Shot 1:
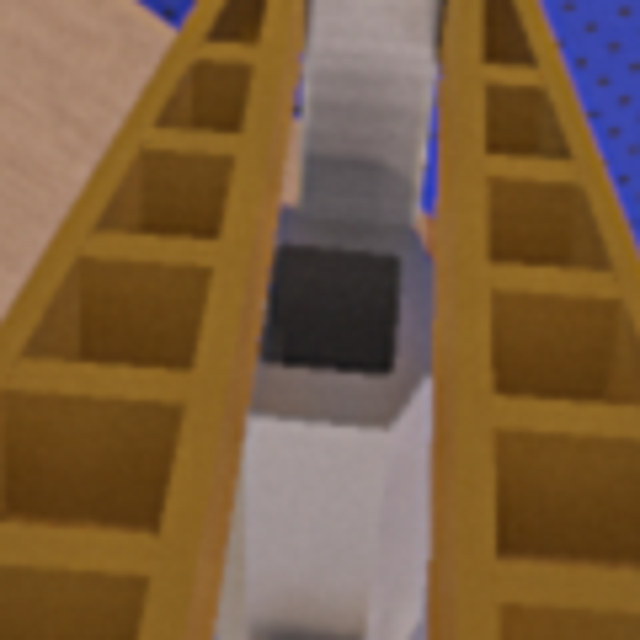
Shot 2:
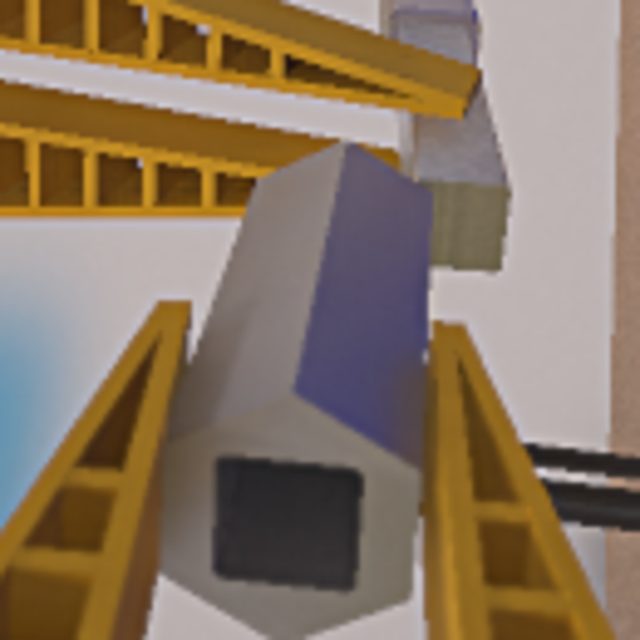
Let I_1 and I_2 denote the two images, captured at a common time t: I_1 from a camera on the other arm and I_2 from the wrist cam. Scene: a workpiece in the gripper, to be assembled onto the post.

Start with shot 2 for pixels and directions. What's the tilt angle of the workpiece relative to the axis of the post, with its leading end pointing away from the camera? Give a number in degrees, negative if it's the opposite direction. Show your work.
If it were straight, the workpiece would be seen about 25° from end-on
It's seen about 25° from end-on
Its rear end leans 25 - 25 = 0°
=> 0

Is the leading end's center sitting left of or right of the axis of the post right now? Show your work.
Leading end at (342, 231), post at (458, 226)
Gap along the axis ≈ 0.7 mm
Pushed straight on, it lands at (342, 228)
Its miss has a component of 116.2 px left
Scale that way ≈ 10.05 px/mm
Offset = 116.2 / 10.05 = 11.6 mm
=> left

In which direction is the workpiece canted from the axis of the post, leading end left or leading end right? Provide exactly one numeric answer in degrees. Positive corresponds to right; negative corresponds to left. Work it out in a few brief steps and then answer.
Leading end at (342, 231)
30 mm back along its center line: (312, 388)
If it were straight, that would be at (337, 391)
The difference has a component of 24.6 px left
At about 12.68 px/mm, that's 24.6 / 12.68 = 1.9 mm
Its rear end leans asin(1.9 / 30) = 4° that way, so its leading end points right
=> +4
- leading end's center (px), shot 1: (333, 307)
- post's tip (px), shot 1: (361, 167)
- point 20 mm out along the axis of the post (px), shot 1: (350, 298)
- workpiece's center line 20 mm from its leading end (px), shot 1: (322, 450)
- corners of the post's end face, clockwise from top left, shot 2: (415, 178), (512, 186), (501, 273), (406, 265)
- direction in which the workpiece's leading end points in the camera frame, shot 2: [0.11, -0.32, 0.94]
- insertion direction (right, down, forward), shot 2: [0.05, -0.33, 0.94]
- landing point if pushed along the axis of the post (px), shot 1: (333, 302)

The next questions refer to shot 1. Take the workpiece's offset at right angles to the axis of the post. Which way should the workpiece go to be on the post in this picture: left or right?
right

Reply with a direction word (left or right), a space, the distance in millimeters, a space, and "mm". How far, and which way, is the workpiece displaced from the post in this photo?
left 1.3 mm
